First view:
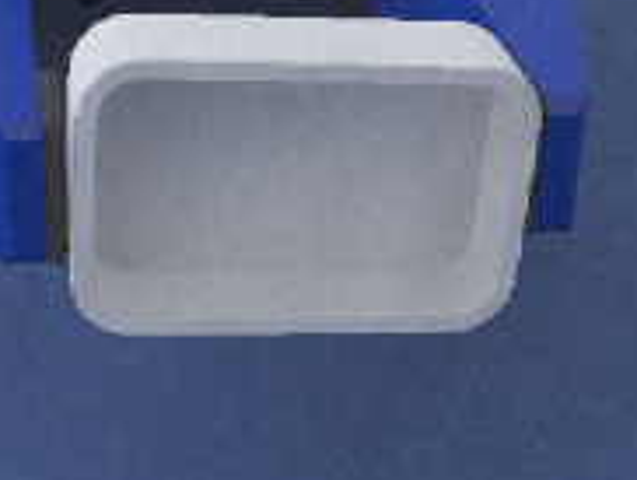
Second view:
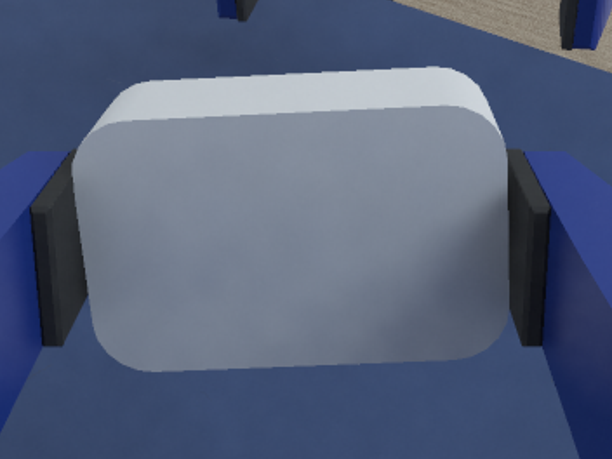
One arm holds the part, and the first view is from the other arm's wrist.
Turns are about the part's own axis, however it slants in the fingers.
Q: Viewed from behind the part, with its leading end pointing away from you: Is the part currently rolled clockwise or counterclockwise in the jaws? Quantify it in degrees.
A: 3.3 degrees counterclockwise
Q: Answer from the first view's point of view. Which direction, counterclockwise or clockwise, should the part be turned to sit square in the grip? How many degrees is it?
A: 3.3 degrees counterclockwise
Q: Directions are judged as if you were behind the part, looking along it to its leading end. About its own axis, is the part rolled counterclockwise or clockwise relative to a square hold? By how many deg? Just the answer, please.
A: 3.3 degrees counterclockwise
